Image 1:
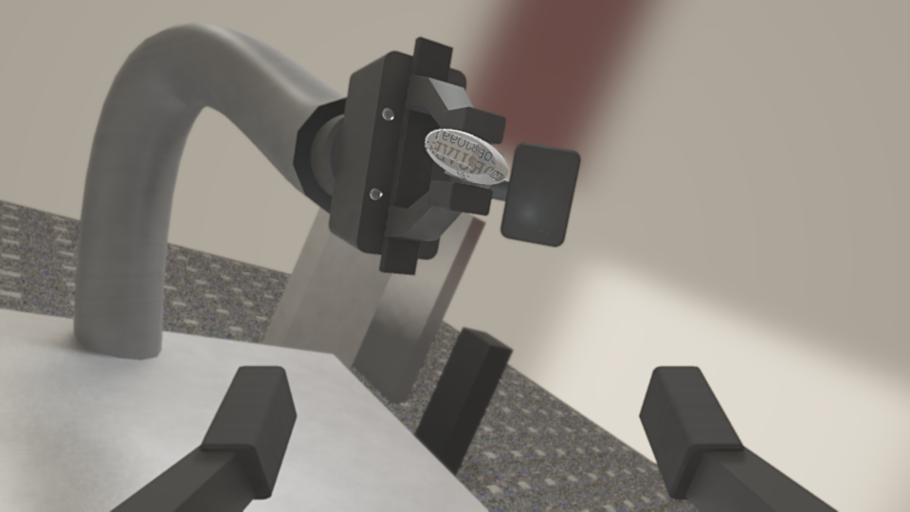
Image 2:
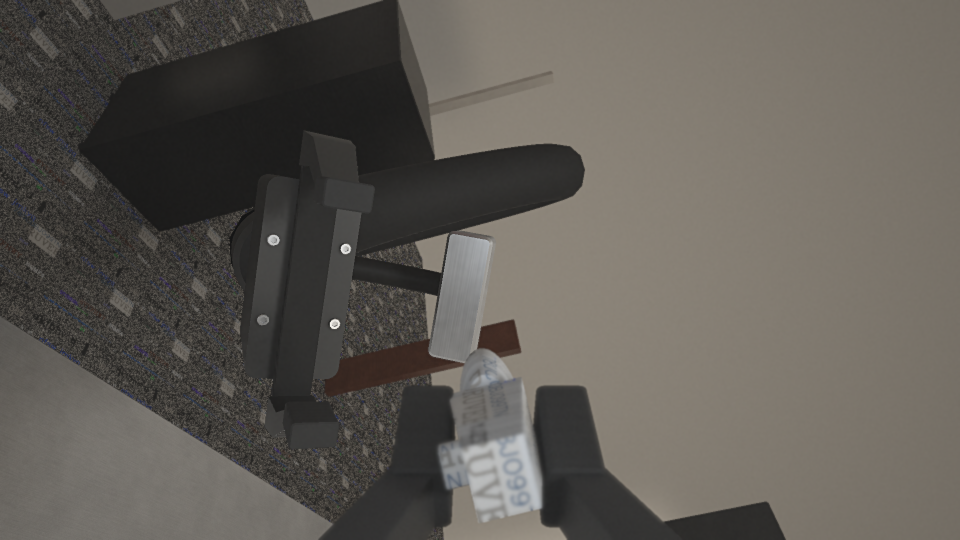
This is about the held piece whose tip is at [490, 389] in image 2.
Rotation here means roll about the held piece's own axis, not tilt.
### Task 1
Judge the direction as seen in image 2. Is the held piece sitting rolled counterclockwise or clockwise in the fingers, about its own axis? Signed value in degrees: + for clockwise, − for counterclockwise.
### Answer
-13
